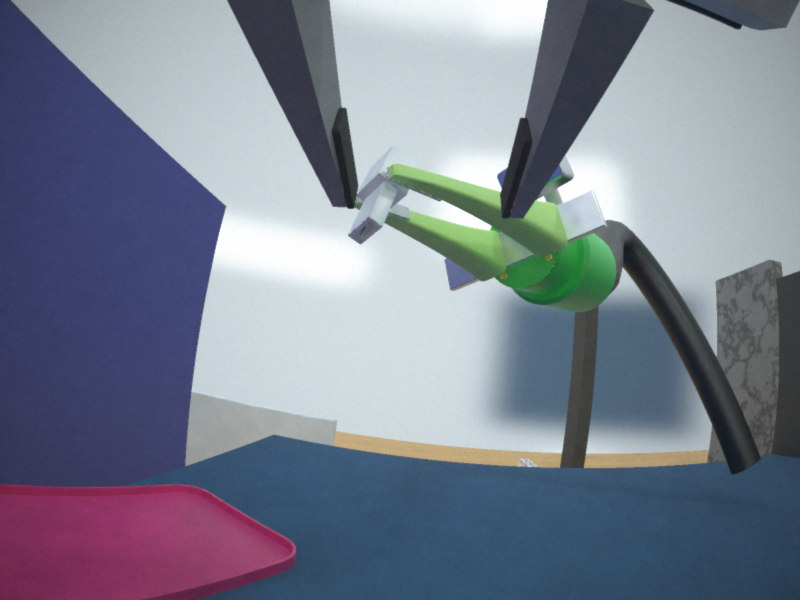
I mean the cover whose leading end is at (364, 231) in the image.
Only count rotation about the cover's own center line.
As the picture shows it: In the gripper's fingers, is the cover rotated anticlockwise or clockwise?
Anticlockwise
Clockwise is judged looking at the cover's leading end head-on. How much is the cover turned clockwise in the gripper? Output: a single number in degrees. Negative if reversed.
-6
